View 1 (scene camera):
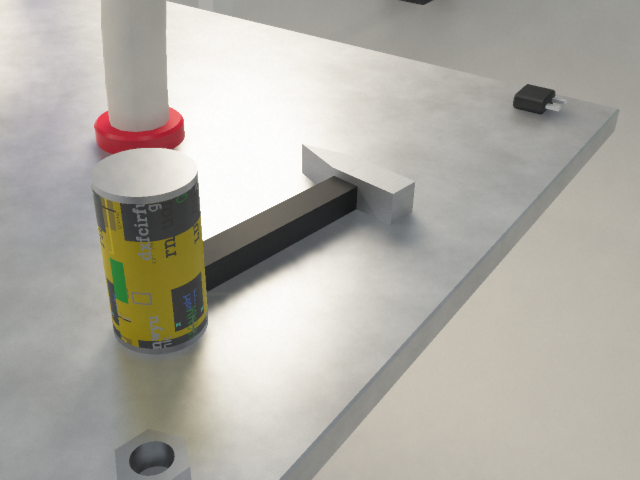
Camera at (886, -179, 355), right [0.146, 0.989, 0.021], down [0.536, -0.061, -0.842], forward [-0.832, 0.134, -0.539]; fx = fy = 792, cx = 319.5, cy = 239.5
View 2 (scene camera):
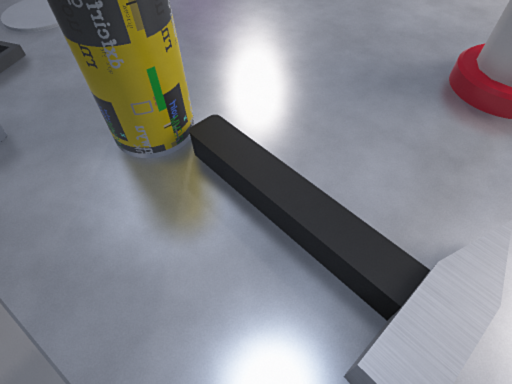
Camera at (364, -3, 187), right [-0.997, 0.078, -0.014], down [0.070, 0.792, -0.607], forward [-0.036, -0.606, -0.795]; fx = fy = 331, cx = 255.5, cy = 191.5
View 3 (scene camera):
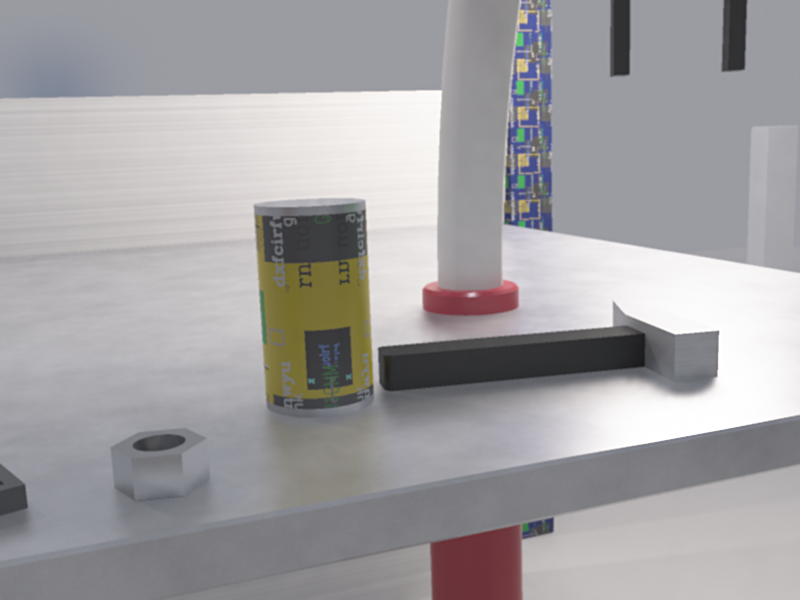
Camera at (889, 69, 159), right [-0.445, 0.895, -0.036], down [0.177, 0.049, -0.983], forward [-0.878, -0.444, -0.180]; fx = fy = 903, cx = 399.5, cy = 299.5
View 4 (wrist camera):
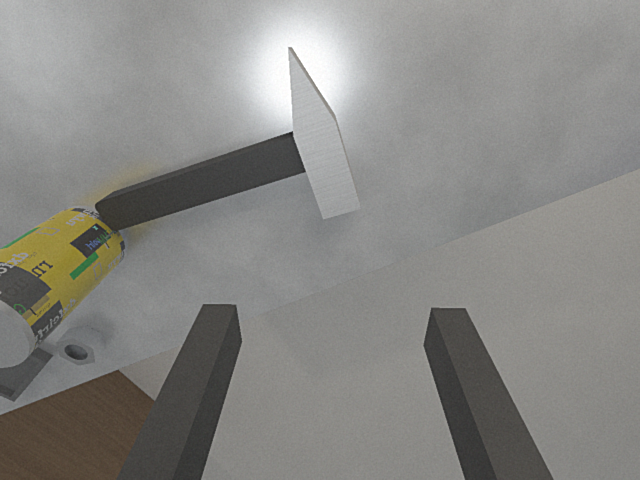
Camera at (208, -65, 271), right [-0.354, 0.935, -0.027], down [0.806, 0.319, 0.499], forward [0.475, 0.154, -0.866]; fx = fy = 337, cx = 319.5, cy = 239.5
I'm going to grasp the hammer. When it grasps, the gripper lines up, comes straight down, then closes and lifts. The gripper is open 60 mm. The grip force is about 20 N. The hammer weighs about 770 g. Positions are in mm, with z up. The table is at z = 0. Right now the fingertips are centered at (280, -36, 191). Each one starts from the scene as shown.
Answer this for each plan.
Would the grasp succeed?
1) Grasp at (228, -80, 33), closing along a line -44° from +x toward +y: No.
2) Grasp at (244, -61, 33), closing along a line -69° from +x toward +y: No.
